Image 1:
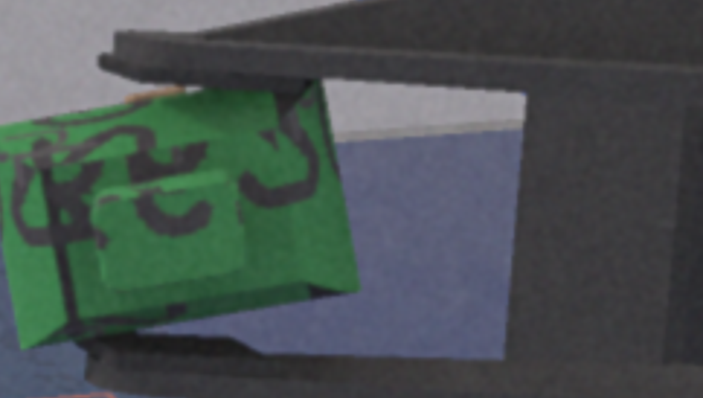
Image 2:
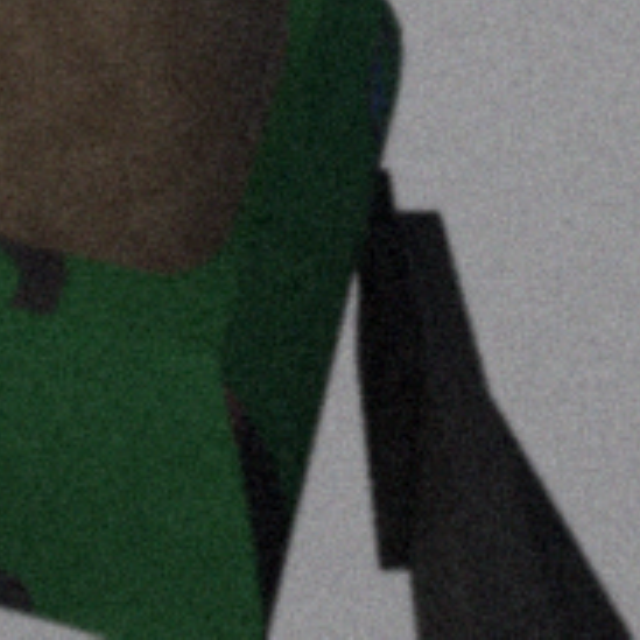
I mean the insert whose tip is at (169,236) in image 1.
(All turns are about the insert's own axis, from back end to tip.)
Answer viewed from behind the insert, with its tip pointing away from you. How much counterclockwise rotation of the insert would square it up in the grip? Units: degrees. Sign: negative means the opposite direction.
15.3
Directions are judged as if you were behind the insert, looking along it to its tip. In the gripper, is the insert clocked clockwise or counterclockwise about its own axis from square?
Clockwise
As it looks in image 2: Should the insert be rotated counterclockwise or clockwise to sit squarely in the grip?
Counterclockwise
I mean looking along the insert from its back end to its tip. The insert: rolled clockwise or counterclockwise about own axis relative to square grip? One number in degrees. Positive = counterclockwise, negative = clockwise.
-15.3
